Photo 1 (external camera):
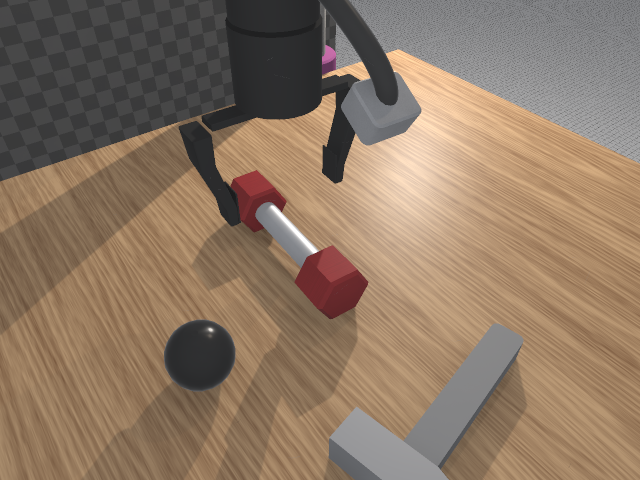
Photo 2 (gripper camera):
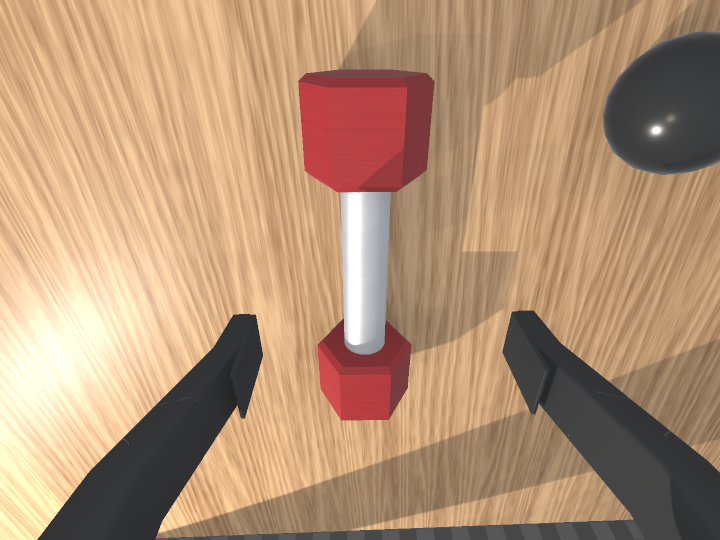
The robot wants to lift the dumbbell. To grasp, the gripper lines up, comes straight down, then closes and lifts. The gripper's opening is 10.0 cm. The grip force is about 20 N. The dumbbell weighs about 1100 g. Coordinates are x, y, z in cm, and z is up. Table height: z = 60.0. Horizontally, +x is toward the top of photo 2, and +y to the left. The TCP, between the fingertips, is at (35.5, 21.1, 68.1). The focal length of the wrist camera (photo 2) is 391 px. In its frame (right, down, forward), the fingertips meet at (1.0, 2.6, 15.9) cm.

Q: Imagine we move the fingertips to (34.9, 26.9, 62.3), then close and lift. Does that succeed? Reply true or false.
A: false
